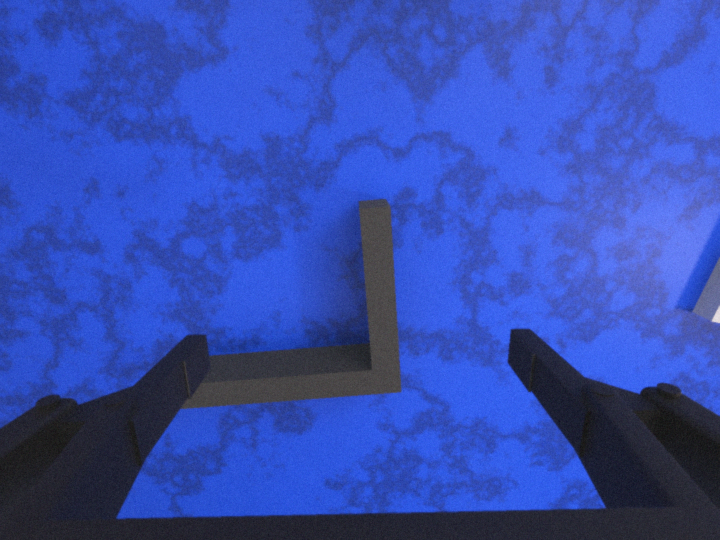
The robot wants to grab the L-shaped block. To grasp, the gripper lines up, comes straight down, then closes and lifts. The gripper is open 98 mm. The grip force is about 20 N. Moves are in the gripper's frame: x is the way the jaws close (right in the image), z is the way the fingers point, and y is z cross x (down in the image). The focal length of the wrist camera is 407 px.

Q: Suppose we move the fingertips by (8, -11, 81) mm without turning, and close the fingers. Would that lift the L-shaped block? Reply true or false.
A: false

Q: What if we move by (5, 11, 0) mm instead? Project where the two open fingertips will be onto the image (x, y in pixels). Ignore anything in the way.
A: (227, 382) and (520, 376)

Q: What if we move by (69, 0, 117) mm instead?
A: (391, 257) and (553, 254)

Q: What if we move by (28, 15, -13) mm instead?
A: (290, 415) and (611, 409)

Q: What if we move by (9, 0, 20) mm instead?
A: (250, 325) and (512, 320)

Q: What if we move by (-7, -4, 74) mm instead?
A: (245, 272) and (442, 269)

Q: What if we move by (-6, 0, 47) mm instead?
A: (232, 301) and (456, 297)

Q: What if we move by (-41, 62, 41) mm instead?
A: (167, 431) and (377, 427)
